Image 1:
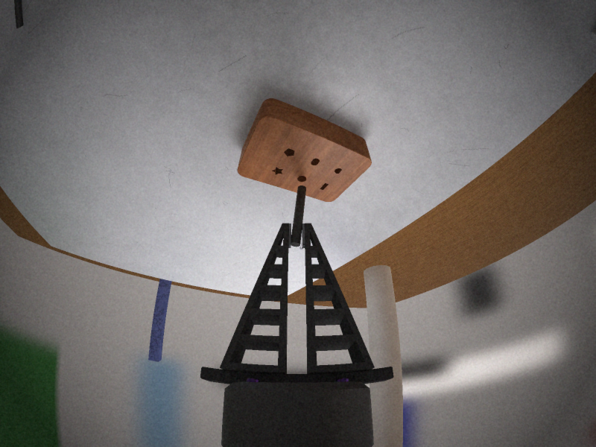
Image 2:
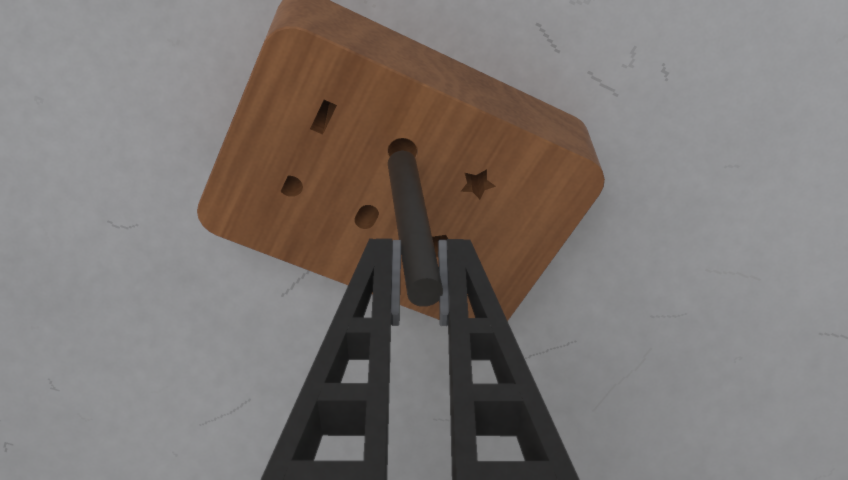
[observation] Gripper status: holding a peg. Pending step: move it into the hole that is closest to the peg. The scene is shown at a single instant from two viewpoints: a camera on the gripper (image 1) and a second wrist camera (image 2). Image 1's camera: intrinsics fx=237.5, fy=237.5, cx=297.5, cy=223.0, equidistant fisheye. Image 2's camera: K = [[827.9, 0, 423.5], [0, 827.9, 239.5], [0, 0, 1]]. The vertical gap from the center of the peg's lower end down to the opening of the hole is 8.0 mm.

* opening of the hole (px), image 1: (301, 179)
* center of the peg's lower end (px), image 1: (302, 188)
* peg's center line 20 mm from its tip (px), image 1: (299, 210)
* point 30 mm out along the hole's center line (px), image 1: (302, 211)
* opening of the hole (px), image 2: (402, 151)
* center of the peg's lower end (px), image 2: (401, 163)
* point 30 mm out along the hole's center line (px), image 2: (400, 223)
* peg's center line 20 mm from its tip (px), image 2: (410, 211)
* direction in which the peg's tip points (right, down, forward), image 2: [-0.11, -0.57, 0.82]
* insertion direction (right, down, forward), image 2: [-0.01, -0.57, 0.82]
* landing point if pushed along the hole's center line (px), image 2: (402, 146)
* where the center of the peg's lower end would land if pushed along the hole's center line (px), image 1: (301, 180)
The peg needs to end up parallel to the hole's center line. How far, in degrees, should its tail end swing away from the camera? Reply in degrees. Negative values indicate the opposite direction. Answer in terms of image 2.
0.3
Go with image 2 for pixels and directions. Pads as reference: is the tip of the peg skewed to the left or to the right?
left
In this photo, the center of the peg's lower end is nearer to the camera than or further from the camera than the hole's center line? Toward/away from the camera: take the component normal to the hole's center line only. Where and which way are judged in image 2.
nearer
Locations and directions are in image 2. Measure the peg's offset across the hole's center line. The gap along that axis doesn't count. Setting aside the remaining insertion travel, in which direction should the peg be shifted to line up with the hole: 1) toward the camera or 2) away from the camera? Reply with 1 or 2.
2
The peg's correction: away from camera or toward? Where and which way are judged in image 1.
Toward the camera.
